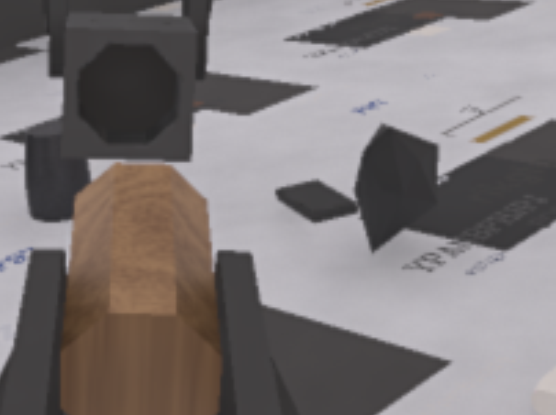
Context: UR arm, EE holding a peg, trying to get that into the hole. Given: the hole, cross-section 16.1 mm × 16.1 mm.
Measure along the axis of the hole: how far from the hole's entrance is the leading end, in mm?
Hard to tell from nearly end-on: roughly 50 to 72 mm. A side view would help.
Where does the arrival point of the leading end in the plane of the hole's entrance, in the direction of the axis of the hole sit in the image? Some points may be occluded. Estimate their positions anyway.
(129, 118)
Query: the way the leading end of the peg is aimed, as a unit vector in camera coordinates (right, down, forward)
[0.01, -0.33, 0.95]
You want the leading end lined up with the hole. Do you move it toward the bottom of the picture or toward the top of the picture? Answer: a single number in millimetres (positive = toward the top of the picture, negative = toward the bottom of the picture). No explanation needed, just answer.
3.8
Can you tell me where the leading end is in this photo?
(140, 221)
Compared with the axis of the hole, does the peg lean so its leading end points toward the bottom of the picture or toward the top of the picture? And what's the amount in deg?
up, 15°
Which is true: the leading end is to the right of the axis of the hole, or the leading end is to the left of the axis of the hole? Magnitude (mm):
right, 0.1 mm
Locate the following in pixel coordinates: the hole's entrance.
(128, 95)
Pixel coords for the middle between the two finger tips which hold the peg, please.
(140, 290)
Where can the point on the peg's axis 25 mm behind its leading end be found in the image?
(140, 359)
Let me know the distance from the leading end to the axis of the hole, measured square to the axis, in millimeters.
3.8 mm
